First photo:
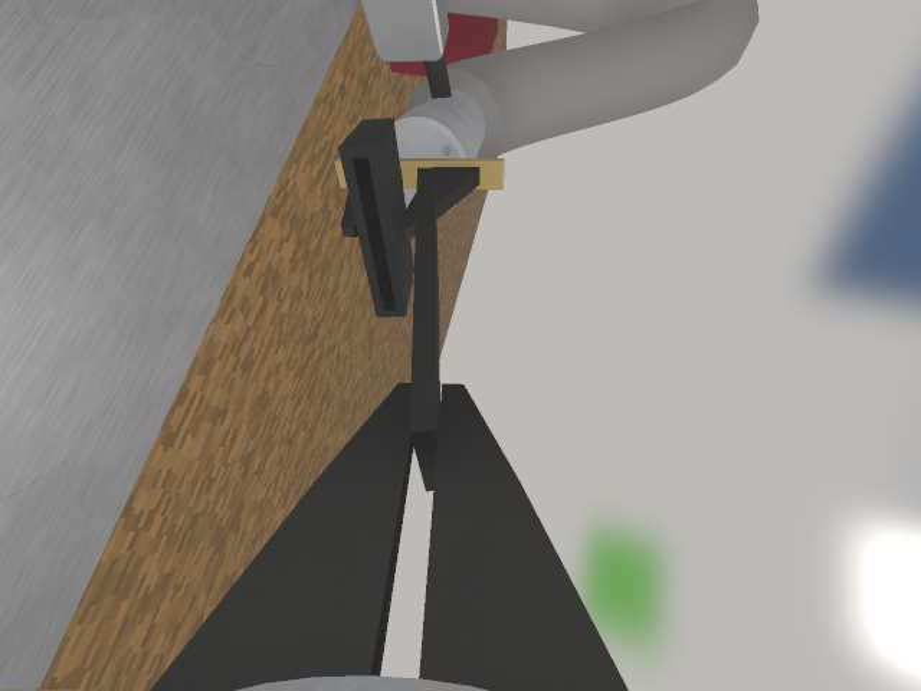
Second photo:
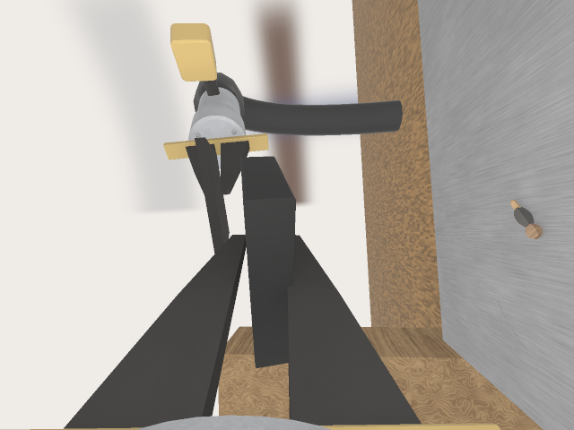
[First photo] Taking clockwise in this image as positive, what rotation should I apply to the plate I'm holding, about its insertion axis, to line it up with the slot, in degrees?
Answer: -4°
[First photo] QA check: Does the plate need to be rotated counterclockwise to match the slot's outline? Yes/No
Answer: Yes
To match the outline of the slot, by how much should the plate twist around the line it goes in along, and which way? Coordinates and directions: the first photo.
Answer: Anticlockwise, 4°.
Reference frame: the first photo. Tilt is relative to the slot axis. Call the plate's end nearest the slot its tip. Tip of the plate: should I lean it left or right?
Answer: Right.
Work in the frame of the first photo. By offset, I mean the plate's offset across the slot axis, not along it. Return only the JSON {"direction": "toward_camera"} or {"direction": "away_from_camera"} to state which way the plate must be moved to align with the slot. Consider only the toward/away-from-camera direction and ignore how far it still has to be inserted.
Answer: {"direction": "away_from_camera"}
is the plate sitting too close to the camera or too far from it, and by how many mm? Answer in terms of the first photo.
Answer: too close to the camera, 16.6 mm
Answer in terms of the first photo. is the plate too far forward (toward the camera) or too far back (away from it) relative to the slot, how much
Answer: too far forward, 16.6 mm
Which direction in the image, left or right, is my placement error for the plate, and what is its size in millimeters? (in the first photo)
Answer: Right, 20.1 mm
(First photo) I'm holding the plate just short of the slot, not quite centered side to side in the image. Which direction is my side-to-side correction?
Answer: Leftward.
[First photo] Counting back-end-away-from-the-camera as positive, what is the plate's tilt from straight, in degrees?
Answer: 19 degrees
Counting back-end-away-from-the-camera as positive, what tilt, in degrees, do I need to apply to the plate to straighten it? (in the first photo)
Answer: -19 degrees
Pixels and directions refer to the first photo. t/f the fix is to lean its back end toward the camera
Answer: true
